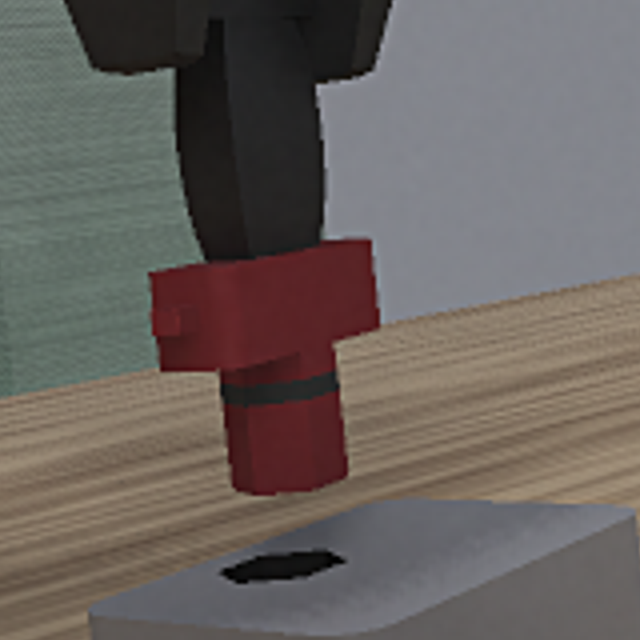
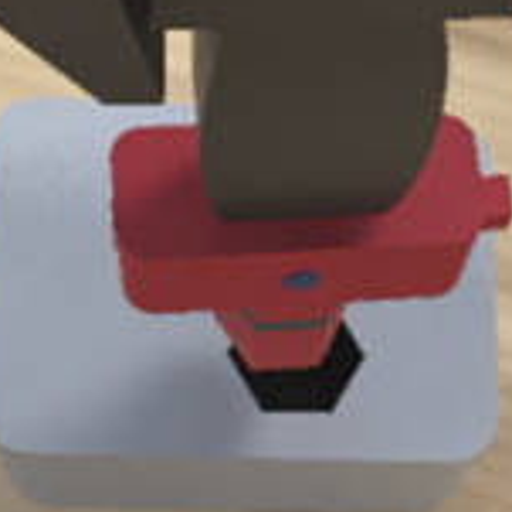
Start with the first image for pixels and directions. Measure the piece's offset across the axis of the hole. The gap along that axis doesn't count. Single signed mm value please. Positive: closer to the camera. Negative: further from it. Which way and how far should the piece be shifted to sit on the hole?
2
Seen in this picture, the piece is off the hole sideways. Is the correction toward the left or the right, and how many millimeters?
Toward the left, 2 mm
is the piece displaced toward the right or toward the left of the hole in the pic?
toward the right
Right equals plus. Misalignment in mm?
2 mm
